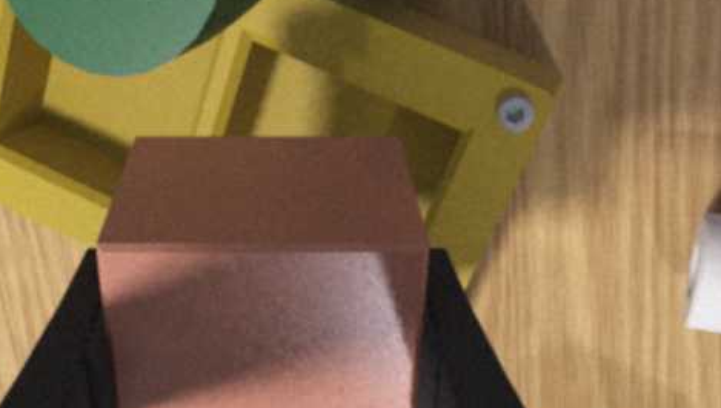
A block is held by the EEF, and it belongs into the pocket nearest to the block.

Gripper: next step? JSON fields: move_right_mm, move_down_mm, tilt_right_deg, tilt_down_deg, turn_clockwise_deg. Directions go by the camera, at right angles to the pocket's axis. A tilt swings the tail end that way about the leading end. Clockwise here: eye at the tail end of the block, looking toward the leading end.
{"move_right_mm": -2.8, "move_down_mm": -0.5, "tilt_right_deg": -19, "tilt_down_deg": -7, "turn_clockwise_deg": 18}

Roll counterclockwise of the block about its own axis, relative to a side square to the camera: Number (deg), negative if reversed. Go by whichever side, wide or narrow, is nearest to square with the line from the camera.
1.9

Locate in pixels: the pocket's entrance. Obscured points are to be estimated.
(314, 190)

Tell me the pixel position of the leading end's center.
(268, 251)

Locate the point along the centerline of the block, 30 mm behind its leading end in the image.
(265, 349)

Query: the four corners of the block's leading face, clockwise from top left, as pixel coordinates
(141, 139), (392, 139), (379, 349), (158, 349)

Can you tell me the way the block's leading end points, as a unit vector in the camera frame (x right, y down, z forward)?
[0.00, -0.52, 0.86]

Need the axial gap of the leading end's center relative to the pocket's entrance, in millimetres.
34.7 mm

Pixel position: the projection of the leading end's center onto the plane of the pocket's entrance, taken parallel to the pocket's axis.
(328, 194)
